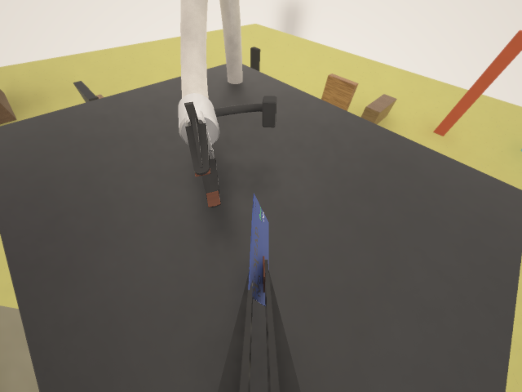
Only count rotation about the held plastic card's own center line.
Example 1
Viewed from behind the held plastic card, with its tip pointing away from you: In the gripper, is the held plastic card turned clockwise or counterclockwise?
Counterclockwise
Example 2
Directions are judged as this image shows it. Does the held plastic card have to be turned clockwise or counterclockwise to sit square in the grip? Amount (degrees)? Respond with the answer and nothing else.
Clockwise, 17°
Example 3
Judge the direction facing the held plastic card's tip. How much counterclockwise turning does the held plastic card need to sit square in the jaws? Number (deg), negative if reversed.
17
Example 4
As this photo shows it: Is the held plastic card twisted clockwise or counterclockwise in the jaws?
Counterclockwise
